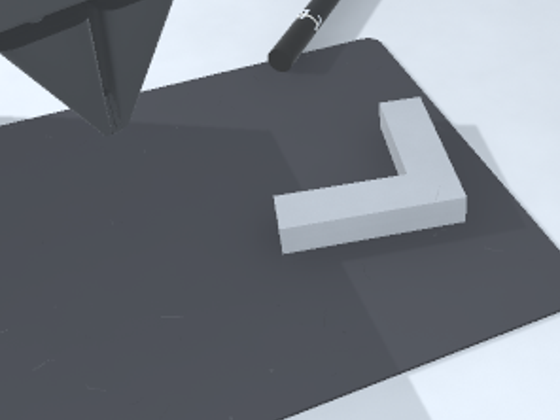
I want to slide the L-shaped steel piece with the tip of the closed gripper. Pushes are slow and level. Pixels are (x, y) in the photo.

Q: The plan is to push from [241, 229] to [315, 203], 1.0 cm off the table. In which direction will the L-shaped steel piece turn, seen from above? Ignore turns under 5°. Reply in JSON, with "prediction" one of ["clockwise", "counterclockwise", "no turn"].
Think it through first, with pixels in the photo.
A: In the photo, it goes mostly right.
The center of mass is at [389, 180].
The push's line passes through the center of mass.
Pushing right, through the center of mass, slides it with almost no turn.
Answer: {"prediction": "no turn"}
